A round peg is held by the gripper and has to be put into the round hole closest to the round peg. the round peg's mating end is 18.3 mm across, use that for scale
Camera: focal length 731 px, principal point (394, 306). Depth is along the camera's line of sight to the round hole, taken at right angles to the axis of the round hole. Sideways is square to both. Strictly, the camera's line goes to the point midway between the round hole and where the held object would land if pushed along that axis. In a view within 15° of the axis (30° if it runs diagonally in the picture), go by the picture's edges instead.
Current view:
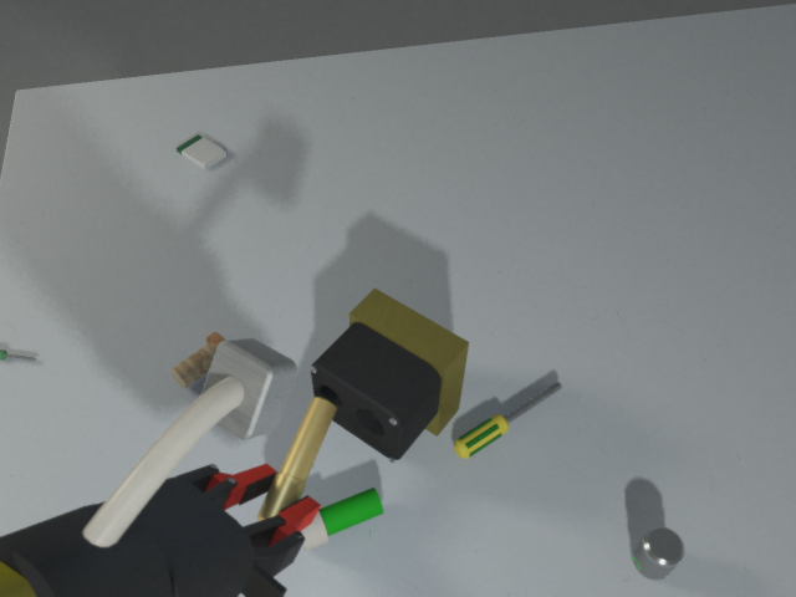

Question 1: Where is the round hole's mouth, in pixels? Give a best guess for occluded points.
(330, 396)
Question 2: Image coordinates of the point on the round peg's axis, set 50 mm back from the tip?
(295, 470)
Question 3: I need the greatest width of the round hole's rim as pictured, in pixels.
28 px
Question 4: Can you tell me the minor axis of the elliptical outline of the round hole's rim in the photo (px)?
11 px
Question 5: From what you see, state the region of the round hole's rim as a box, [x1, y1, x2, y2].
[319, 385, 341, 406]
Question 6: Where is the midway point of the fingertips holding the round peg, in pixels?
(288, 493)
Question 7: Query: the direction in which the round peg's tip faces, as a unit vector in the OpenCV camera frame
[0.34, -0.82, 0.46]
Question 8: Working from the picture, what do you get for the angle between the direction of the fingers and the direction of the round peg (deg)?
53.8 degrees
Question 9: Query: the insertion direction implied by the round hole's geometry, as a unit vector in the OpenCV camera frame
[0.59, -0.62, 0.51]
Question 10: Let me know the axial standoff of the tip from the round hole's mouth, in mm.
5 mm
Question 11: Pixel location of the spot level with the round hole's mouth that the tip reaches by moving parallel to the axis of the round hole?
(330, 397)
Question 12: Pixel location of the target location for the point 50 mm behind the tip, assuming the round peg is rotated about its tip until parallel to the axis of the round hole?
(275, 455)
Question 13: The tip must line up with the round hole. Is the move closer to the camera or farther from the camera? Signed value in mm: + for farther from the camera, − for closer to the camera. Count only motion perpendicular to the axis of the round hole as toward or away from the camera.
-1
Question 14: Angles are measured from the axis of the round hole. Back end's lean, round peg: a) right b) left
a
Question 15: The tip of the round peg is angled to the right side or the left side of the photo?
It is angled to the left side.
